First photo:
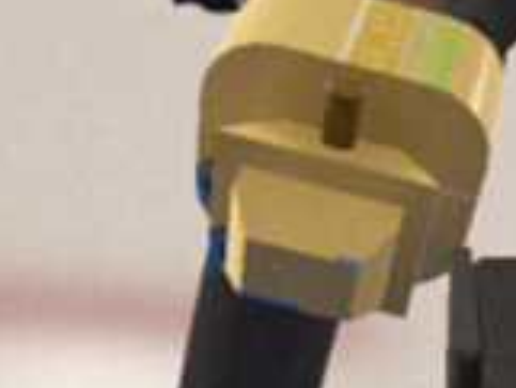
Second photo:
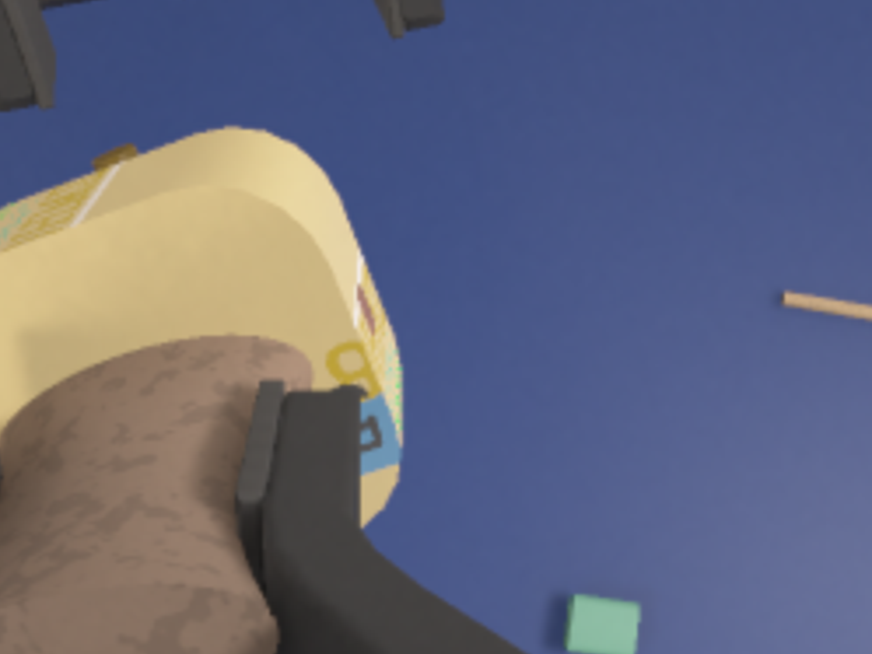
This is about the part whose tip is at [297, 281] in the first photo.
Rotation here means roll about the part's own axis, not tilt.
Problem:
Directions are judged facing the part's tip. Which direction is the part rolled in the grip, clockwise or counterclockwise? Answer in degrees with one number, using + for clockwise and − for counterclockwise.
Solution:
20.9
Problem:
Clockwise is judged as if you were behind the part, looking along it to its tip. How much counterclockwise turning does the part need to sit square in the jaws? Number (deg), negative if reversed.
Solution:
-20.9
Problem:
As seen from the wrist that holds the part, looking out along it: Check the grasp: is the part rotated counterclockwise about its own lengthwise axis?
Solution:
Yes
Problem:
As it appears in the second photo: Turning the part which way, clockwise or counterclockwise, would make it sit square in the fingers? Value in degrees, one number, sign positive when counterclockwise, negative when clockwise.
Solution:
-20.9
